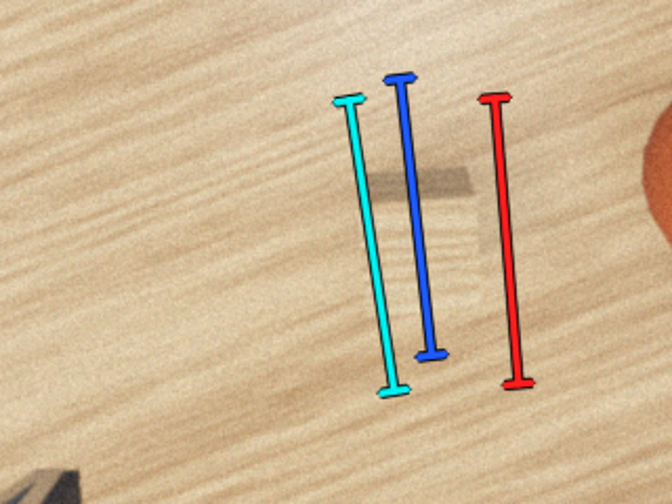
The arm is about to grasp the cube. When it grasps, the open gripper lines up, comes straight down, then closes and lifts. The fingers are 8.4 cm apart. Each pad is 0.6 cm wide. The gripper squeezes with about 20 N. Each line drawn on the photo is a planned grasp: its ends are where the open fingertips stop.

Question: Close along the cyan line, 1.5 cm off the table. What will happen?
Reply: It's held firmly, and lifts cleanly.
